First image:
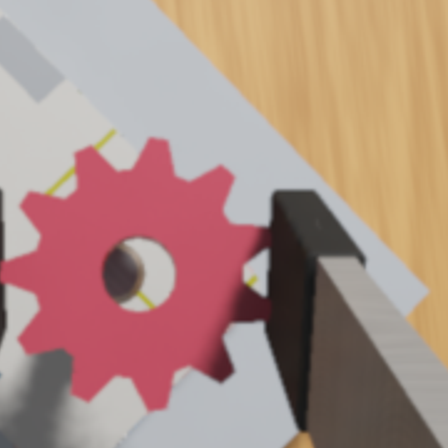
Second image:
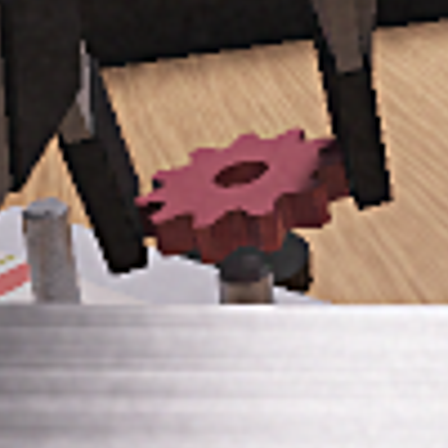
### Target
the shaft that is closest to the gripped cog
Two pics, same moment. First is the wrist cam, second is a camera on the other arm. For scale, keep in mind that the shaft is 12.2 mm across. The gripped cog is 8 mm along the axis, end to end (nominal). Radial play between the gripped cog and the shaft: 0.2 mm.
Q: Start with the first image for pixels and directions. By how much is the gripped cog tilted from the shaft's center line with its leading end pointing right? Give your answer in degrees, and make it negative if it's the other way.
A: 8

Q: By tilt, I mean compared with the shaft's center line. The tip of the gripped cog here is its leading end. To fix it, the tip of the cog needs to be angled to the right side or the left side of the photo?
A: It needs to be angled to the left side.

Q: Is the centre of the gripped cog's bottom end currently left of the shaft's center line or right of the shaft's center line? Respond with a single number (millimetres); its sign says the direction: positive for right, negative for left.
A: 2.5

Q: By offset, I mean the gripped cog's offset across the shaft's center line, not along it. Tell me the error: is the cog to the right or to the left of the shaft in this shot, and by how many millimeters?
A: To the right, 2.5 millimeters
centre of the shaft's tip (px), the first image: (114, 272)
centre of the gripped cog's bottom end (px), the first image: (138, 275)
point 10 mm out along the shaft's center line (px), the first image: (121, 269)
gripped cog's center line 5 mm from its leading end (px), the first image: (138, 273)
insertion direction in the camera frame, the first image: [-0.14, 0.09, 0.99]
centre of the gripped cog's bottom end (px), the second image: (249, 207)
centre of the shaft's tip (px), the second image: (243, 265)
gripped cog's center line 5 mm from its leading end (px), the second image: (244, 187)
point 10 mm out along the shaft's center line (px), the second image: (239, 223)
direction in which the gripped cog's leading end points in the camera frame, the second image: [0.22, 0.94, 0.25]
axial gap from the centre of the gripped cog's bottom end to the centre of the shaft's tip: 14.1 mm
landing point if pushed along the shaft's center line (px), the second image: (255, 266)
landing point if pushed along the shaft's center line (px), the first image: (127, 279)
